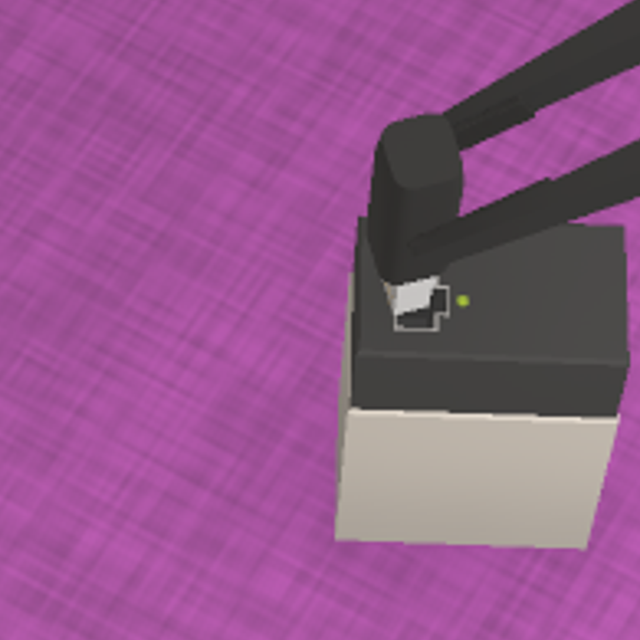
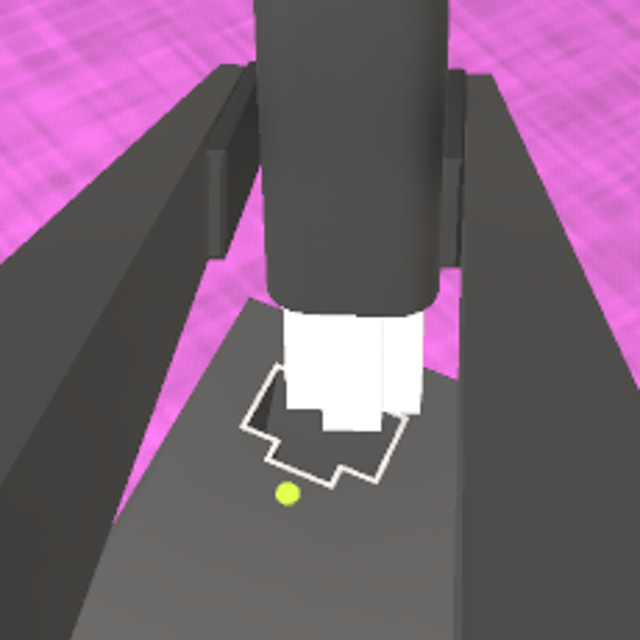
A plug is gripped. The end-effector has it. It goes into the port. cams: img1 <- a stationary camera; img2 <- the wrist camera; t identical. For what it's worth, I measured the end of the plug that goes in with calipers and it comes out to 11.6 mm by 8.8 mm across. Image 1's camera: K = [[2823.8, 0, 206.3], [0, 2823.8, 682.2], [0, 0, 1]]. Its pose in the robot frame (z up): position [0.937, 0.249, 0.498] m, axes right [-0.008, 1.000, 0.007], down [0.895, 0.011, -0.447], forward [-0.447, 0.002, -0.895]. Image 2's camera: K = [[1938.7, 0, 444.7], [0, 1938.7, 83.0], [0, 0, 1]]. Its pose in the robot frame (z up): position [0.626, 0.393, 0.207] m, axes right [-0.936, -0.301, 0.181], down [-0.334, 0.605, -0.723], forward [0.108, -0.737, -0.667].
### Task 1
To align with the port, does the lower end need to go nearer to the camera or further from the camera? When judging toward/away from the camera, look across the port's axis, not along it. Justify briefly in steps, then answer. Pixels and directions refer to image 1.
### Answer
Image 1: lower end at (402, 283), port at (415, 300)
Image 2: lower end at (356, 384), port at (325, 422)
Let g be the gap along the axis, d the offset away from image 1's camera, and s the offset to the right in image 1
s ≈ -2.8 mm
In image 1 it looks 2.7 mm out along the axis: 0.57 g + 0.82 d = 2.7
In image 2 it looks 3.8 mm out along the axis: 0.61 g - 0.23 d - 0.76 s = 3.8
Solving: g = 3.2 mm, d = 1.1 mm
So: nearer
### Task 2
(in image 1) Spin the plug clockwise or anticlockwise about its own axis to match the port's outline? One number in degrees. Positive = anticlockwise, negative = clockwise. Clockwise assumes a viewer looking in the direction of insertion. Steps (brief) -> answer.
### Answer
Across its lower end, its midline runs from (378, 289) to (425, 277)
Matched to the port, that would run from (377, 282) to (426, 284)
So it's rolled about 18° anticlockwise
So: -18
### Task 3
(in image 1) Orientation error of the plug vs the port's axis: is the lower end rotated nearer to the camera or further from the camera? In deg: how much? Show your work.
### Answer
If it were straight, the plug would be seen about 35° from end-on
It's seen about 25° from end-on
Its rear end leans 35 - 25 = 10° nearer to the camera, so its lower end points further from the camera
So: further, 10°
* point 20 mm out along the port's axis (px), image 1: (423, 235)
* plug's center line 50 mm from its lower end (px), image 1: (421, 153)
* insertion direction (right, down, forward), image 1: [-0.01, 0.45, 0.89]
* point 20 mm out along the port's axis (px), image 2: (359, 274)
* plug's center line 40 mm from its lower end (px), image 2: (354, 26)
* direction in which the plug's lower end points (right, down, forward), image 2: [-0.03, 0.77, 0.63]
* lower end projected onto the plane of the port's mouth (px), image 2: (350, 406)
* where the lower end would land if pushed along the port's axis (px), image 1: (400, 293)
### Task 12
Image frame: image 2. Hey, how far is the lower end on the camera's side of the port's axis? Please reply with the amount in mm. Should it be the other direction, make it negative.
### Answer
-2.4
